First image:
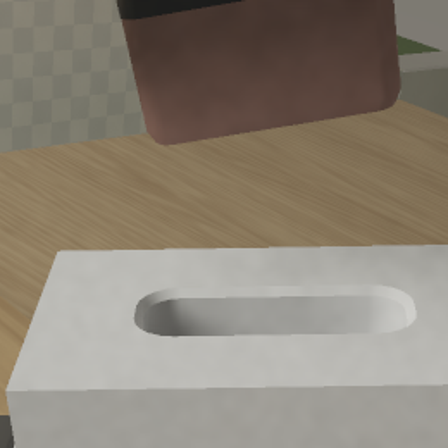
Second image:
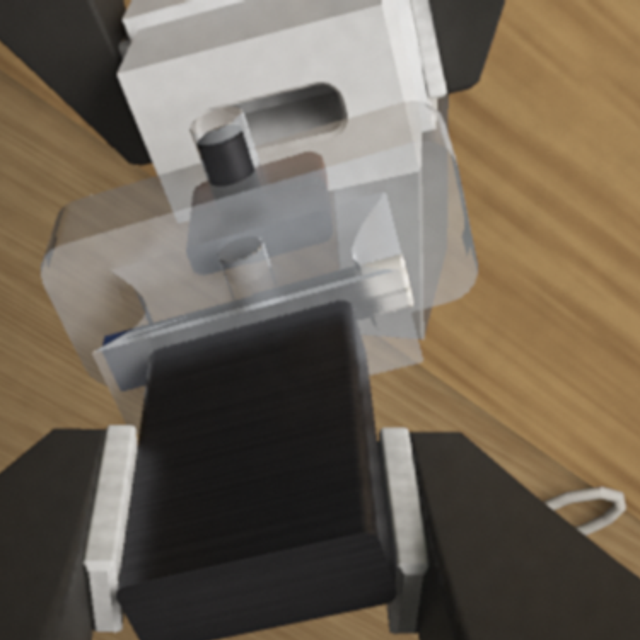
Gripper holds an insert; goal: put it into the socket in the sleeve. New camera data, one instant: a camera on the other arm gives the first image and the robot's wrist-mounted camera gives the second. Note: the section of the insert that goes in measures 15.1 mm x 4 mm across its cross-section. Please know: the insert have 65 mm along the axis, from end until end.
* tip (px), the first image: (274, 116)
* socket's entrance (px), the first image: (274, 309)
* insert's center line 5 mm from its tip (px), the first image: (260, 29)
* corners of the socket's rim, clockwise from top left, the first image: (147, 291), (402, 287), (411, 328), (138, 333)
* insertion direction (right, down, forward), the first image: [0.02, 0.81, 0.59]
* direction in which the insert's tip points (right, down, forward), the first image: [0.16, 0.76, 0.63]
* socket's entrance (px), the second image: (271, 123)
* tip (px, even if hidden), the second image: (259, 182)
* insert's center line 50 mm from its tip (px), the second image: (257, 457)
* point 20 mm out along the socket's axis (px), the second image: (249, 214)
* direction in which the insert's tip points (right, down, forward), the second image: [0.01, -0.65, 0.76]
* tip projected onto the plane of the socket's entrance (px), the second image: (272, 129)
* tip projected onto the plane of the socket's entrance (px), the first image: (276, 304)
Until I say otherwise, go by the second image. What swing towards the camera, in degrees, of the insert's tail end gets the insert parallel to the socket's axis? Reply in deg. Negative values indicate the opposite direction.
-7
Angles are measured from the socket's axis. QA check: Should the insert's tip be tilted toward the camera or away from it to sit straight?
The tip should be tilted 7° toward the camera.
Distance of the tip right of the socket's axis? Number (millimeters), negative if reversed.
0.3
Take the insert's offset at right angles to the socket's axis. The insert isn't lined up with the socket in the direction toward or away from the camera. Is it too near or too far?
Too far
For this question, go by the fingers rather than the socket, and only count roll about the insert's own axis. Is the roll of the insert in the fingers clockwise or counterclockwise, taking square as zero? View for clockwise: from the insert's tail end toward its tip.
counterclockwise
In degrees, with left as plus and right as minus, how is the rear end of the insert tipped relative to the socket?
-5°
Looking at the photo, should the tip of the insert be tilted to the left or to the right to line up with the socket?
To the right.
